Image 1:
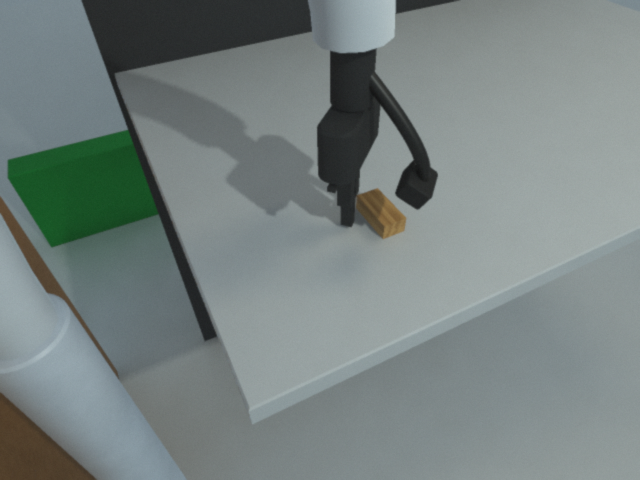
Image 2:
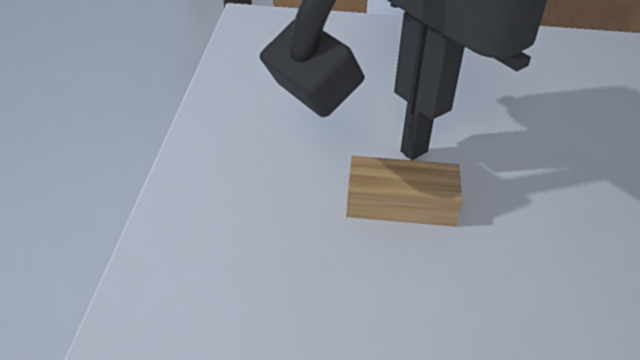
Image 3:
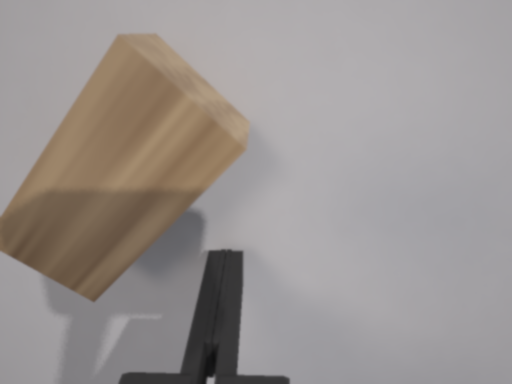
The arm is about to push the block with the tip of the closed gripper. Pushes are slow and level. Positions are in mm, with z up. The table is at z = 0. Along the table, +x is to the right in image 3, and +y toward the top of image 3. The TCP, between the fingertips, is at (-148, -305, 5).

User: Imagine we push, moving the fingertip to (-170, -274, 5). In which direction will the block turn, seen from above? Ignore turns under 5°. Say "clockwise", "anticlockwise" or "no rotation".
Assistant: no rotation
